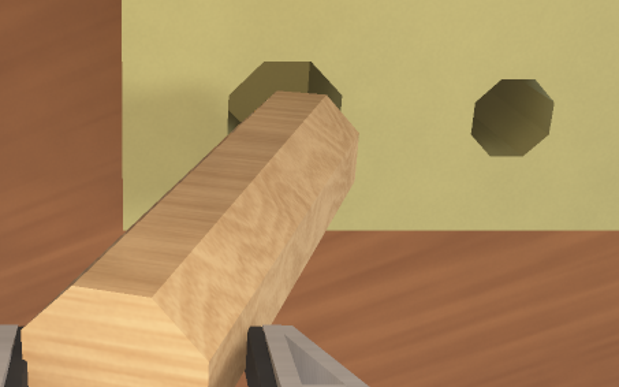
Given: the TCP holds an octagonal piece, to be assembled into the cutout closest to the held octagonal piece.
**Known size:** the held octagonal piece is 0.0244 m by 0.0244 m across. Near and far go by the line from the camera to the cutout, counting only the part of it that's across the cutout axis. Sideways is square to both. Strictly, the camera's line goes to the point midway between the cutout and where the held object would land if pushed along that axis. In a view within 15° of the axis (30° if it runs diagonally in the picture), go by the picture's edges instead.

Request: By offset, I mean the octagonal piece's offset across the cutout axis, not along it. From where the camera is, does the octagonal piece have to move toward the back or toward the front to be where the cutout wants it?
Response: front
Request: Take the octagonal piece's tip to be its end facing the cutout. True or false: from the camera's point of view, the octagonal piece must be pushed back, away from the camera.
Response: False
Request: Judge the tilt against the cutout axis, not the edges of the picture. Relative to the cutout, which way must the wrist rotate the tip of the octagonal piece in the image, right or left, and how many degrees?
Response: Left, 18 degrees
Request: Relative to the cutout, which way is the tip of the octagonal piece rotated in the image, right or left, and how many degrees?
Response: Right, 18 degrees
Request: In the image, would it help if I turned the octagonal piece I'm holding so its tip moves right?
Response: No
